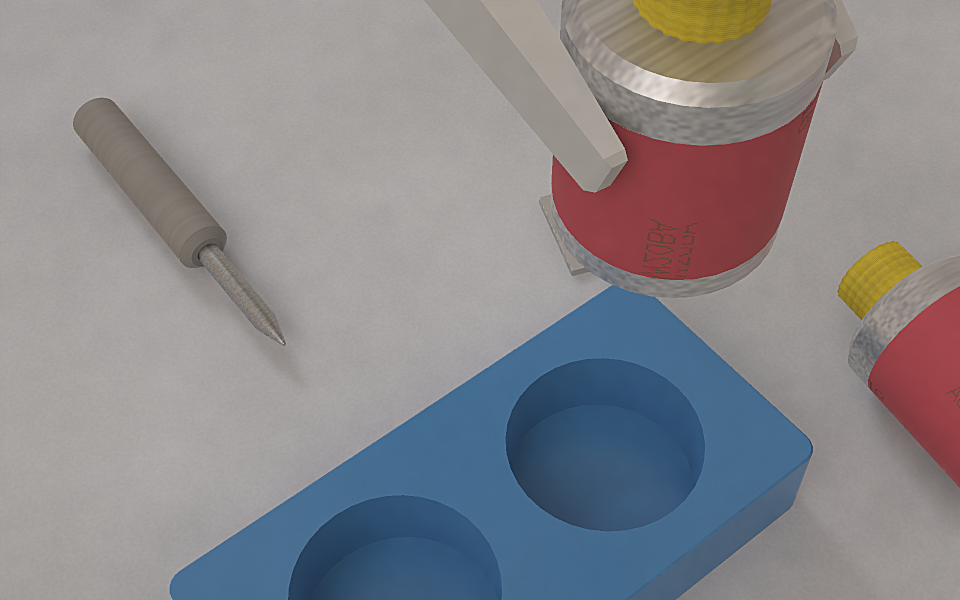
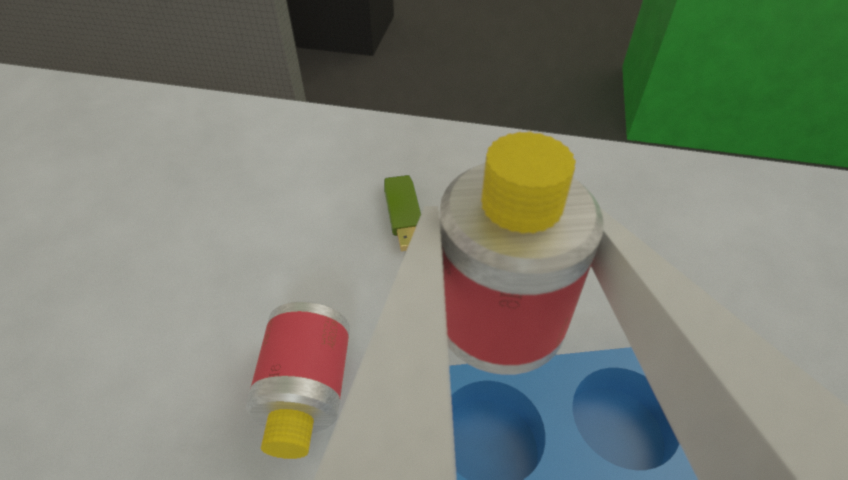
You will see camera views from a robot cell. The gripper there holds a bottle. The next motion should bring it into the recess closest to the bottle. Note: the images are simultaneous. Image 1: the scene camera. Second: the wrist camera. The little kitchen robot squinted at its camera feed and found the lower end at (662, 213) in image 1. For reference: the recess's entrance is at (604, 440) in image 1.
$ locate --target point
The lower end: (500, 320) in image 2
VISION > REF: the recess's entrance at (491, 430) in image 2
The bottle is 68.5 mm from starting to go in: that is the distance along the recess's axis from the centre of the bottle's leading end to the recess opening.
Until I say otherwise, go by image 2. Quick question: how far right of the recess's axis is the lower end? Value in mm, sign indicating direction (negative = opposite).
-4.6

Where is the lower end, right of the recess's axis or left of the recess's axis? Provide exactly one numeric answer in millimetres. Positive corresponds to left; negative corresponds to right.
4.6

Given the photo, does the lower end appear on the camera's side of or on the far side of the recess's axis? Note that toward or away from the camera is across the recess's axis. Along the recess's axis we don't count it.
Far side

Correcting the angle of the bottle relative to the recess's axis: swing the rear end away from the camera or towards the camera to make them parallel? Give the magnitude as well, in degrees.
Towards, 2°
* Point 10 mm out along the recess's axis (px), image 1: (607, 413)
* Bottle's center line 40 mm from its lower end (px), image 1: (698, 10)
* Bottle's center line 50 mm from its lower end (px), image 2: (527, 176)
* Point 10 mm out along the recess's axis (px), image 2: (494, 419)
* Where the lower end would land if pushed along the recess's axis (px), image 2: (479, 422)
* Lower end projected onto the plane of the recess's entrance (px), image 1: (630, 443)
